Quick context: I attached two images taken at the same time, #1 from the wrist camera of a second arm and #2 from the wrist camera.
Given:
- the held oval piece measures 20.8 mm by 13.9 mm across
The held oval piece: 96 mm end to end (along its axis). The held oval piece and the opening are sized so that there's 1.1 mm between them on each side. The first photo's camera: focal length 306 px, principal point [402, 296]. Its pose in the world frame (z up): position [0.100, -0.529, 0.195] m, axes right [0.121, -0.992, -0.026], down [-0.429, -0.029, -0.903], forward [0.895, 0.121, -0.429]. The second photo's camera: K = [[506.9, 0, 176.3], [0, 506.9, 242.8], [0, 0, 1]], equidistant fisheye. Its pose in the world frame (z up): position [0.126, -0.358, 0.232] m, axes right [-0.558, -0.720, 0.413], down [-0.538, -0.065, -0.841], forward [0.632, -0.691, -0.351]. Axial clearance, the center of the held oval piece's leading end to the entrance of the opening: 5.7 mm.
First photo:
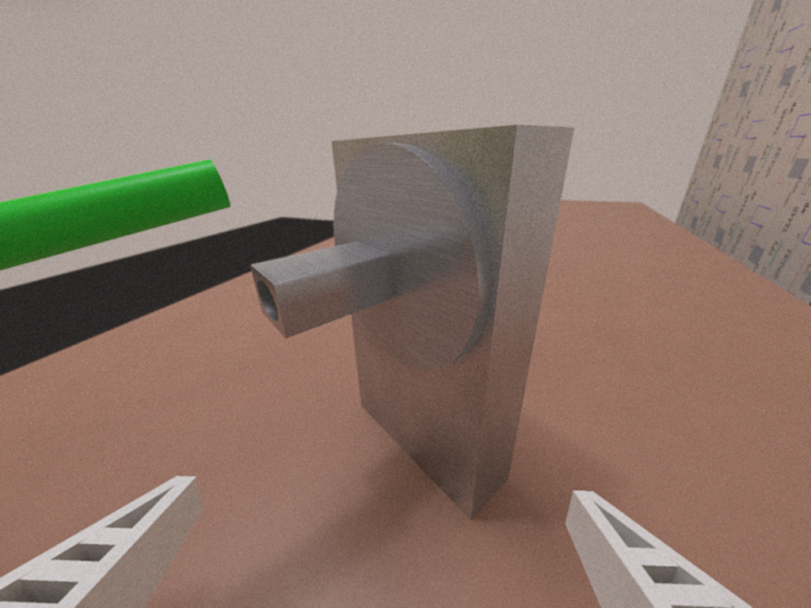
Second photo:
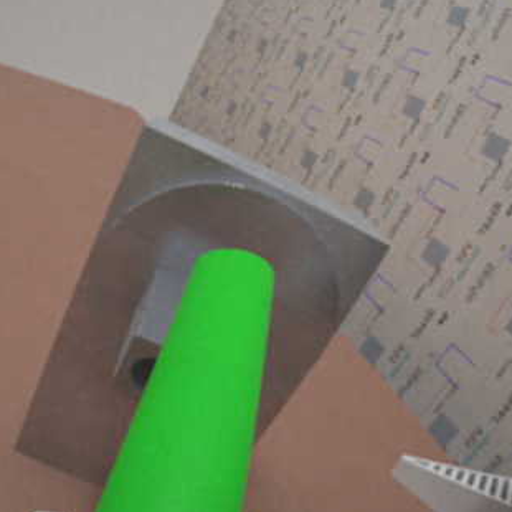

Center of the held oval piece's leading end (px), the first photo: [220, 184]
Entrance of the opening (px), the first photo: [267, 300]
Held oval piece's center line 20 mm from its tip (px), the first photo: [147, 202]
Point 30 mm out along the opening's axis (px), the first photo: [176, 326]
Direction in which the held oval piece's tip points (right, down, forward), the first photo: [0.80, -0.42, 0.44]
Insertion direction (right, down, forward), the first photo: [0.77, -0.29, 0.57]
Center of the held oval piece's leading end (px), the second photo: [233, 273]
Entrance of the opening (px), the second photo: [165, 381]
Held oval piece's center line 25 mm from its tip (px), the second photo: [219, 331]
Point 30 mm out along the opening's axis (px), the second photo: [153, 449]
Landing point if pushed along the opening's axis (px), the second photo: [233, 264]
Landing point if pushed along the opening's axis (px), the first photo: [239, 183]
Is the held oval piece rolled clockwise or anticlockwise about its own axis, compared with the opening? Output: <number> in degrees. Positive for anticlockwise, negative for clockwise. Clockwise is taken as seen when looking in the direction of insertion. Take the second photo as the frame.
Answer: 23
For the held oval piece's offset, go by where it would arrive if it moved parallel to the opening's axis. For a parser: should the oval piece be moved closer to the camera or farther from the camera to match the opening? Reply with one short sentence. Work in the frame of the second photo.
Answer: It should be moved farther from the camera.
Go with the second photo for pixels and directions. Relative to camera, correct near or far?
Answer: Far
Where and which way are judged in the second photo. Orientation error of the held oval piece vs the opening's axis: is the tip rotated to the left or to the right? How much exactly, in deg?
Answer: 7° right
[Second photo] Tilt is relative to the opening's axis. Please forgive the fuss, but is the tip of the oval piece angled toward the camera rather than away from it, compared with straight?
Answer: Yes
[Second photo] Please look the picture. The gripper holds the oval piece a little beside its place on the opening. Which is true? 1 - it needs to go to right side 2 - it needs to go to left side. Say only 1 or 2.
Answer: 2
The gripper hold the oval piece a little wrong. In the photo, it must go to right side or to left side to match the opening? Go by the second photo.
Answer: Left side
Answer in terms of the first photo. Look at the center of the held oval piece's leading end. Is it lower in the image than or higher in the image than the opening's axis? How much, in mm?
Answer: 41.9 mm higher
